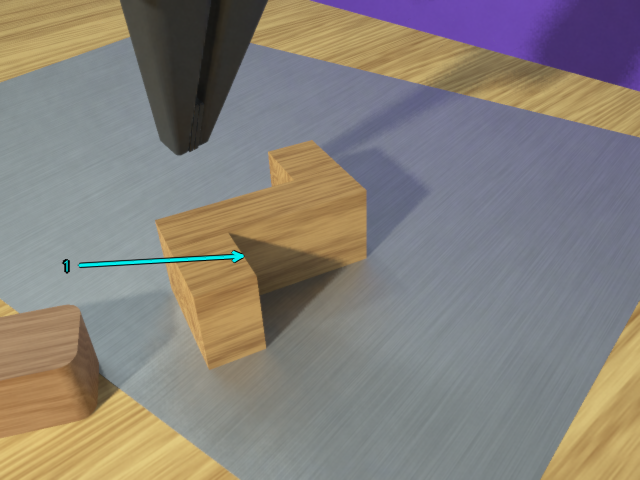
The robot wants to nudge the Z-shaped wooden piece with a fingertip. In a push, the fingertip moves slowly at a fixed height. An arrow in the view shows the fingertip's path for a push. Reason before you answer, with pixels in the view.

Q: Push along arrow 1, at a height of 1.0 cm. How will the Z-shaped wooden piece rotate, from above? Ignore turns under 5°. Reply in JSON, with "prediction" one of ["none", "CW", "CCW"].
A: Center of mass: (267, 240)
Path: (80, 265) to (241, 256)
Looking along the push, its line passes 0.1 cm right of the center of mass.
The fingertip meets that side 66° from head-on, so it slides along it, and the force ends up right of the center of mass.
That turns it counterclockwise.
Answer: {"prediction": "CCW"}
